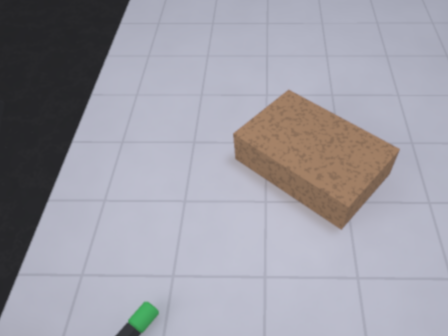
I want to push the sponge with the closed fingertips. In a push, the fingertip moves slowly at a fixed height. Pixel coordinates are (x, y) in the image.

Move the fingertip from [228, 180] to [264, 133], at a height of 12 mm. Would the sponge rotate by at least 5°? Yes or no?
Yes
